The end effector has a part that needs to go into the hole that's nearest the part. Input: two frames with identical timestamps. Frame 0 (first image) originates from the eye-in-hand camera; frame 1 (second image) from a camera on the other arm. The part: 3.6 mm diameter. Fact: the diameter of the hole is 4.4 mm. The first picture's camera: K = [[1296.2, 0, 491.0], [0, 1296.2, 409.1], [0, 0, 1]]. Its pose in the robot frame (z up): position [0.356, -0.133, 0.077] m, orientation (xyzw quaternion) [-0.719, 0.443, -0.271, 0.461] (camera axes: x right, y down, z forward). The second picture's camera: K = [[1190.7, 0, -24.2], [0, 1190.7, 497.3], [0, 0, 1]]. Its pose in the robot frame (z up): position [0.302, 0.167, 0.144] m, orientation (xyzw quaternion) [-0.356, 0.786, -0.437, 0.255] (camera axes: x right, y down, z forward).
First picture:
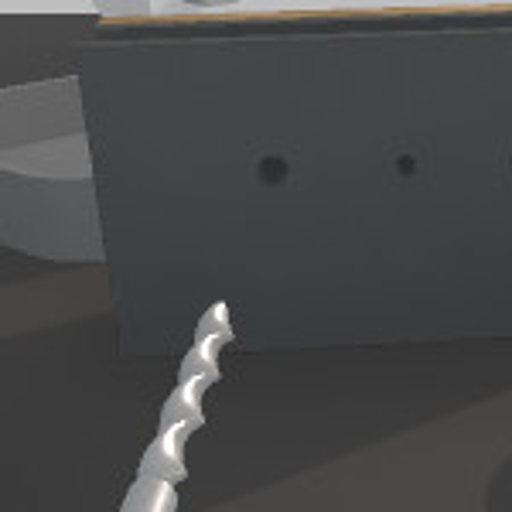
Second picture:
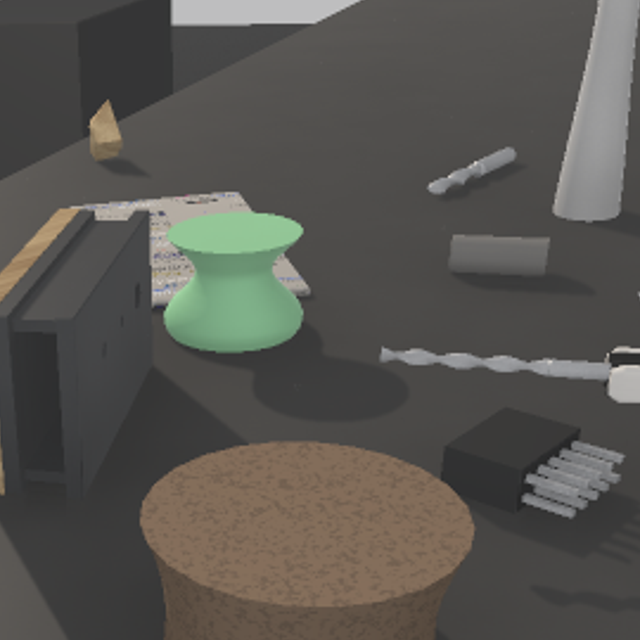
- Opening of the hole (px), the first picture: [273, 171]
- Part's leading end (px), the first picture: [221, 318]
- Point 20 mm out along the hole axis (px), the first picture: [264, 211]
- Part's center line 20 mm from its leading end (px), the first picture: [186, 408]
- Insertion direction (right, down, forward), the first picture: [-0.09, -0.42, 0.90]
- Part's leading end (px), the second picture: [381, 354]
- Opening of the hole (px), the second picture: [104, 350]
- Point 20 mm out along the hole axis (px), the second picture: [185, 354]
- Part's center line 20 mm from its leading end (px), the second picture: [475, 361]
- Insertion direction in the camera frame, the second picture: [-0.94, -0.08, 0.33]
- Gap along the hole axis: 65.0 mm
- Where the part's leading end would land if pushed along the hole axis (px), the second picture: [103, 342]
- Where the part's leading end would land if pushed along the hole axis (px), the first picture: [264, 154]
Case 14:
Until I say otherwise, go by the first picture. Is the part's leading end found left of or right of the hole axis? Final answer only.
Left
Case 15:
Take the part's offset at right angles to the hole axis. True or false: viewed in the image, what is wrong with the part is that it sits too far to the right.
False
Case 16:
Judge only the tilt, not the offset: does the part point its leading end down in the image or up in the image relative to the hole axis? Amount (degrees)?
1 degree up
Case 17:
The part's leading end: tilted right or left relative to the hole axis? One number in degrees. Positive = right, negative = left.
+3
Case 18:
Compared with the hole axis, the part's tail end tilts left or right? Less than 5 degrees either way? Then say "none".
none
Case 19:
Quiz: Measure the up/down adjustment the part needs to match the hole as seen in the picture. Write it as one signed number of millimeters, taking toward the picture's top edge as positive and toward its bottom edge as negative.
-2.5 mm
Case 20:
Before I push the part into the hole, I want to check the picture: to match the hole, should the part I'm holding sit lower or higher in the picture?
lower
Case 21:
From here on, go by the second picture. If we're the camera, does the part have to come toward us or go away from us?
away from us
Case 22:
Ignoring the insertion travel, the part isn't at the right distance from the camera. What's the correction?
Move it farther from the camera.
